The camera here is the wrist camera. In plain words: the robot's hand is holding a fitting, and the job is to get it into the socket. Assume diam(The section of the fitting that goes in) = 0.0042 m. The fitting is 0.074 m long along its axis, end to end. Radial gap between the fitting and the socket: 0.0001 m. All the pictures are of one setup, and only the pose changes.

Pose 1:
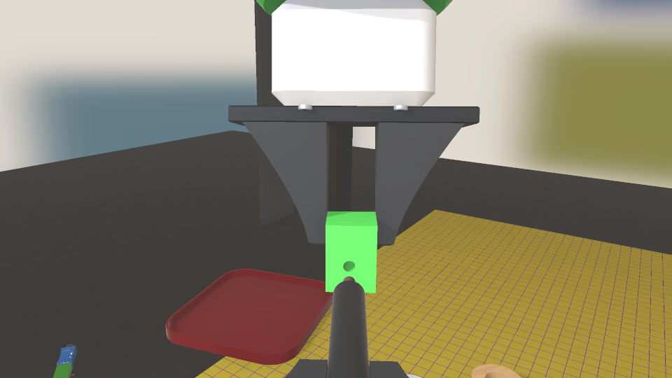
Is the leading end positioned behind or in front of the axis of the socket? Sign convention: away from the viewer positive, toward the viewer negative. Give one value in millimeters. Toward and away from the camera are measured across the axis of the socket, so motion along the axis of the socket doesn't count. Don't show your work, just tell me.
0.0
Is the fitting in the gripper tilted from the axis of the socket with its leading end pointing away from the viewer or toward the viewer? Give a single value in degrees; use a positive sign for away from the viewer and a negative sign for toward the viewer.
0
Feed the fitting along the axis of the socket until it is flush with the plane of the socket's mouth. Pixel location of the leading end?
(349, 266)
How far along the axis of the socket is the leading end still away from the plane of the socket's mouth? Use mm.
11.7 mm

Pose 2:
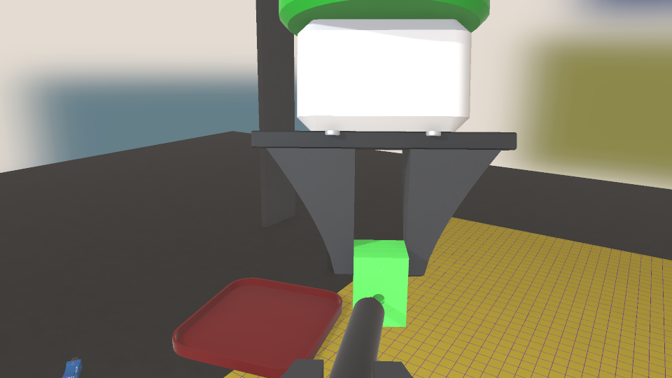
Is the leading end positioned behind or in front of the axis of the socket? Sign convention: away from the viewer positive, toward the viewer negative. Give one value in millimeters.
-0.3
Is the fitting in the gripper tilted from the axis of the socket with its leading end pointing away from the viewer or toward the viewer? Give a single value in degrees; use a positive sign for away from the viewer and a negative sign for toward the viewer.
10
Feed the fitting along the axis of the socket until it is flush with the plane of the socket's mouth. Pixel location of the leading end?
(371, 299)
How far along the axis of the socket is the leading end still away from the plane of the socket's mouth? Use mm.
1.9 mm

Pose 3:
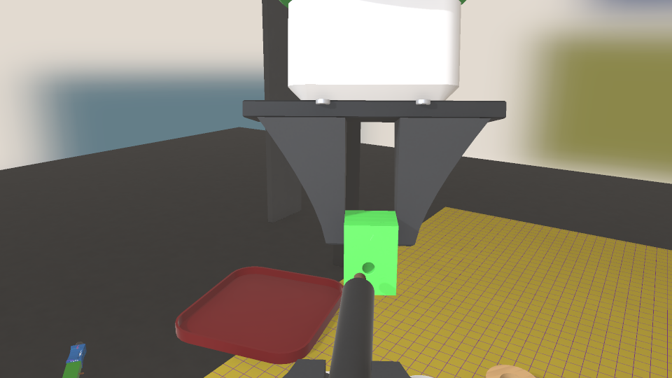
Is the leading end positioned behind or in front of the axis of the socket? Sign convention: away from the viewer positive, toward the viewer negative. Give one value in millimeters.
1.0
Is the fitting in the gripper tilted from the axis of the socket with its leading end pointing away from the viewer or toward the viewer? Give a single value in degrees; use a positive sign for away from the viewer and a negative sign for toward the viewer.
-1
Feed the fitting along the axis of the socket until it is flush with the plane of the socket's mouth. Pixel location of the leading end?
(359, 270)
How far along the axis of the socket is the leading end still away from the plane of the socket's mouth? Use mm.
5.3 mm

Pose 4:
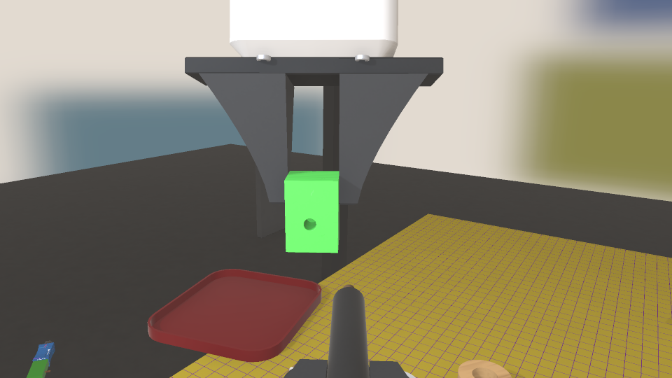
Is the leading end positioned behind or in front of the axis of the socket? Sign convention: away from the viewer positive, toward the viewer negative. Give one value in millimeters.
19.1
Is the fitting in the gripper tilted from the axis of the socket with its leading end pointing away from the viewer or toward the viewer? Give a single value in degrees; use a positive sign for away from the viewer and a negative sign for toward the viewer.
2
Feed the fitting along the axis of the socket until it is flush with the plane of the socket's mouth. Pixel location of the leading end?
(348, 279)
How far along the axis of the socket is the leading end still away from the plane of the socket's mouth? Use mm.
7.9 mm

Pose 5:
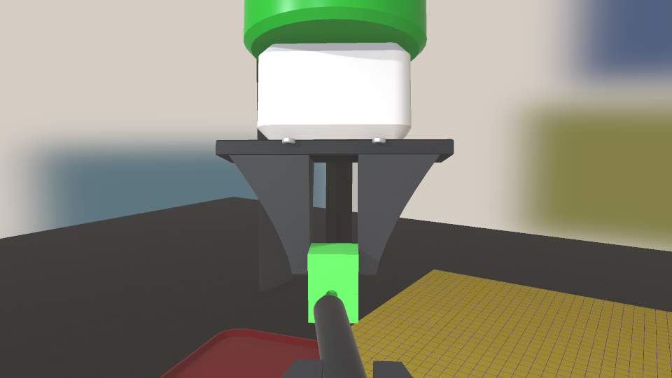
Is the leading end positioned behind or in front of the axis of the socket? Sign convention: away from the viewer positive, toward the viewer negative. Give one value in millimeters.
-2.9
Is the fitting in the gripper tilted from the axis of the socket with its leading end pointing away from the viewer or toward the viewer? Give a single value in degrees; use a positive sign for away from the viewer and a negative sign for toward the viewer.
1
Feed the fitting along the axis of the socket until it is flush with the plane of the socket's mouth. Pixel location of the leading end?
(328, 288)
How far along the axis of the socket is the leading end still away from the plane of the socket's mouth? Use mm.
11.6 mm

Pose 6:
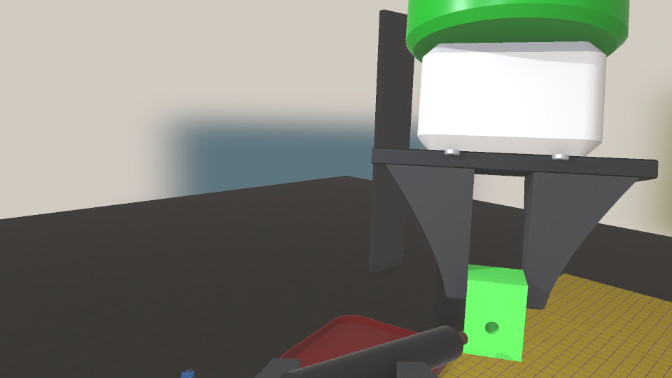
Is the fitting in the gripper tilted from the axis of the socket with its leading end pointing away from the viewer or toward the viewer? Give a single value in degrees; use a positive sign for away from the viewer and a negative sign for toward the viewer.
14
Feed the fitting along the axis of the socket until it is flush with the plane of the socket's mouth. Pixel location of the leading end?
(462, 326)
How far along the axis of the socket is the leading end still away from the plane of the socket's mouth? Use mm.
8.7 mm

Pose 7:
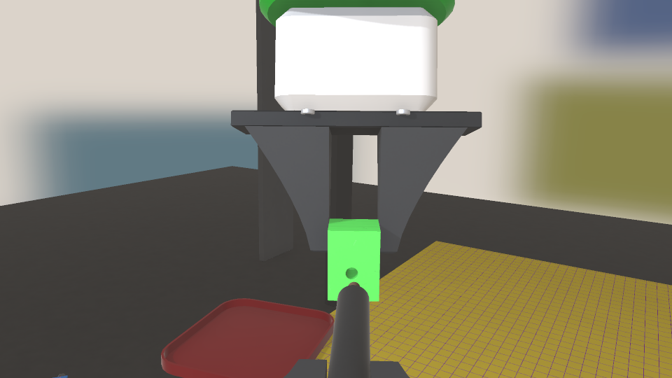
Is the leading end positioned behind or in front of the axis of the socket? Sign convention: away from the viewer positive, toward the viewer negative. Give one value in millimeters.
1.9
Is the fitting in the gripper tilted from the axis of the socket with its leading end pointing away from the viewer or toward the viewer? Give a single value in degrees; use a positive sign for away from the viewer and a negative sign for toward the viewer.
-2
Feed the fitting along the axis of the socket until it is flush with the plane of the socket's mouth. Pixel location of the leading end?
(353, 278)
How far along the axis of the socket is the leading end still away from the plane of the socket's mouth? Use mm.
7.5 mm

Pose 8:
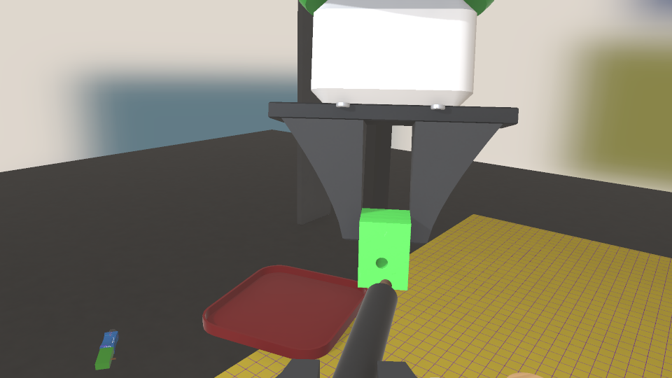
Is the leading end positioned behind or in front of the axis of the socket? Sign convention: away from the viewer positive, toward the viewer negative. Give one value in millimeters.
0.7
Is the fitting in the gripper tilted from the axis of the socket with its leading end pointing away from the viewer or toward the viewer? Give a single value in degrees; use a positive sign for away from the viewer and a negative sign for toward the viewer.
0
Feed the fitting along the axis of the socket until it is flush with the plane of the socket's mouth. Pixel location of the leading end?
(386, 265)
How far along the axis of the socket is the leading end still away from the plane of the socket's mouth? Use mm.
15.4 mm
